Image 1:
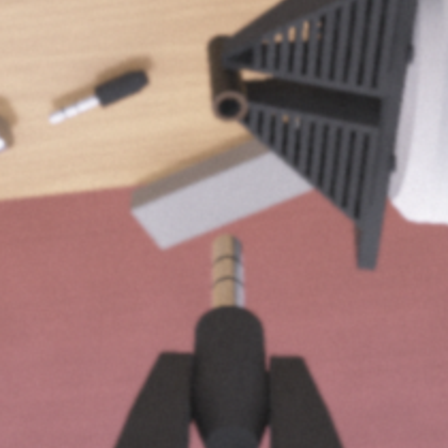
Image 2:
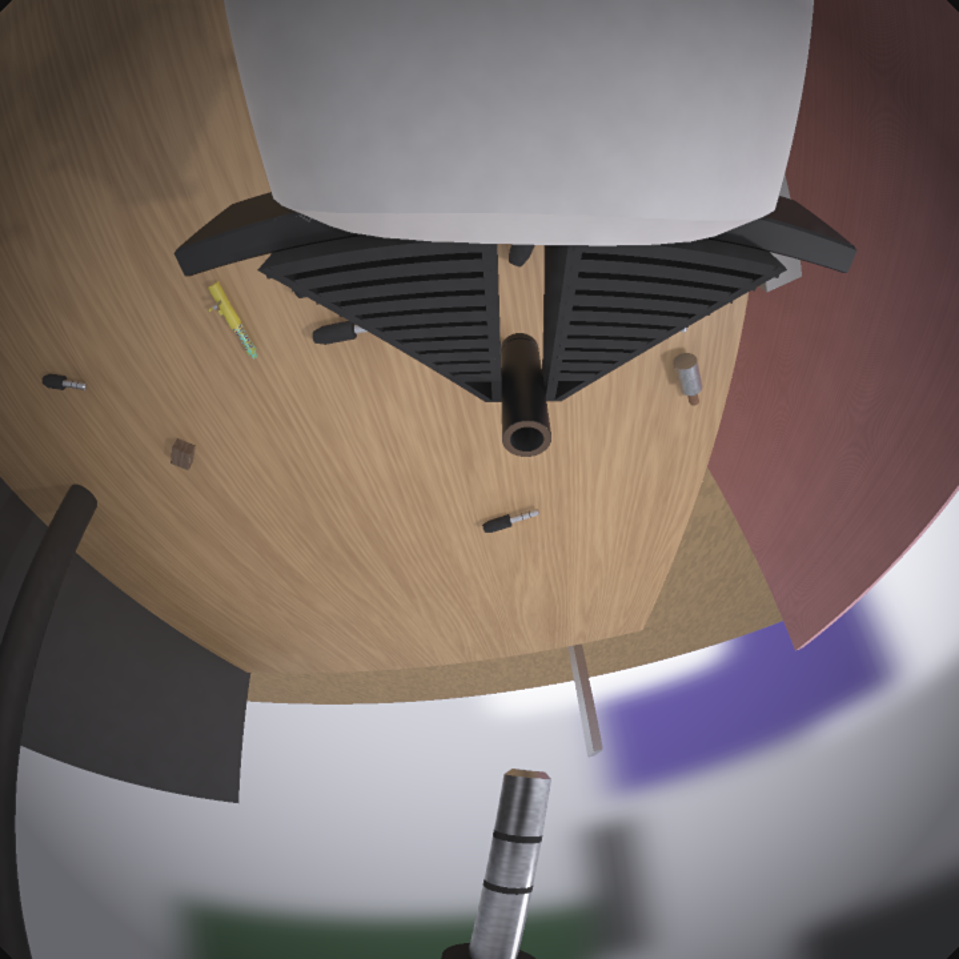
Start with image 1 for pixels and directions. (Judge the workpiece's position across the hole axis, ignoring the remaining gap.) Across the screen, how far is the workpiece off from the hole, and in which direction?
3.9 mm to the left
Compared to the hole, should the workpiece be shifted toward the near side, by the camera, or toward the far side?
Toward the far side, 1.7 mm.
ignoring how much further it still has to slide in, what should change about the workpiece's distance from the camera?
make it farther
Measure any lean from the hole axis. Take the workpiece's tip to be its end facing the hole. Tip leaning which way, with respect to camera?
Away from the camera.
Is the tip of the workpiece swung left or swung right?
It's swung right.
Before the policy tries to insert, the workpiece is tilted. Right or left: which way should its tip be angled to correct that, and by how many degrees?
Left, 2 degrees
